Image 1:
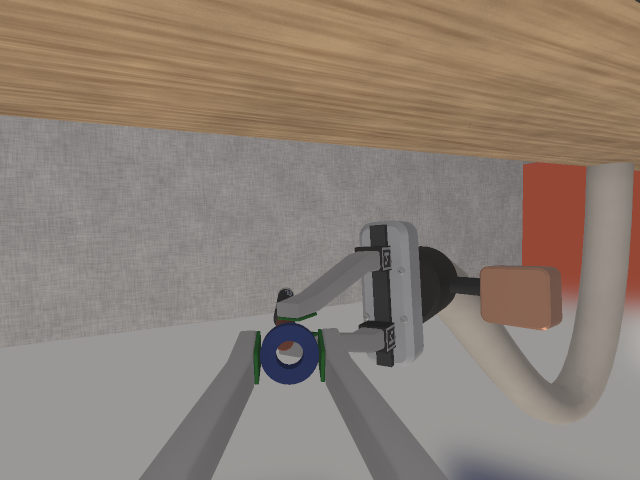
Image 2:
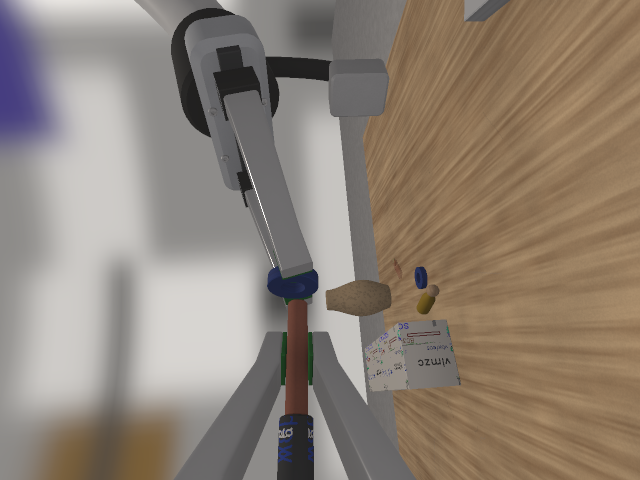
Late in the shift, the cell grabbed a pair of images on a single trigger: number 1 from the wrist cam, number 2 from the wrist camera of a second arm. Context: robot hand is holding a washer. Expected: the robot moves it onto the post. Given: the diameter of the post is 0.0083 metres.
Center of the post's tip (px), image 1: [283, 341]
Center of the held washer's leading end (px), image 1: [289, 350]
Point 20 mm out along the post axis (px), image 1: [282, 356]
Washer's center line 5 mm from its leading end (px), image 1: [289, 354]
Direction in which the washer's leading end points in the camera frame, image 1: [-0.07, 0.02, 1.00]
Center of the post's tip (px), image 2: [297, 302]
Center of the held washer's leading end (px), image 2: [292, 287]
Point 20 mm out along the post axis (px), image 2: [298, 262]
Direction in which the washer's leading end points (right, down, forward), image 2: [0.01, 0.82, -0.58]
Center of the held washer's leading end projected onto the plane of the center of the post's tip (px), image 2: [292, 300]
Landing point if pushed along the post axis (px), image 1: [289, 346]
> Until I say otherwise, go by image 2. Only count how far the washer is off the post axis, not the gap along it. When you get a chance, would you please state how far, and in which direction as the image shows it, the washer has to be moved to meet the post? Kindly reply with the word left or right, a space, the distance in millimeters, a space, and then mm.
right 2.3 mm
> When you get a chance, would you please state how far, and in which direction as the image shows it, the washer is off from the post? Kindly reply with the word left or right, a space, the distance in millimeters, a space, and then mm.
left 2.3 mm
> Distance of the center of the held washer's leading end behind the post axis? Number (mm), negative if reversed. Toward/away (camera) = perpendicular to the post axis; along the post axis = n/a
-2.3
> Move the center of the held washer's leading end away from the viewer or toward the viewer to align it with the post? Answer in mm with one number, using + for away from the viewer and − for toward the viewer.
+2.3
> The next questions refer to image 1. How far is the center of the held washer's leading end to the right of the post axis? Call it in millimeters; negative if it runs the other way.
+2.4
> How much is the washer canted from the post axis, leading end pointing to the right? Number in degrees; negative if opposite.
0.0
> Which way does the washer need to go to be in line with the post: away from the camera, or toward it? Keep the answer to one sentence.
It needs to go toward the camera.
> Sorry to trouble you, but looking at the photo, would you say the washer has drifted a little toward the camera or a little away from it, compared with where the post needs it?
away
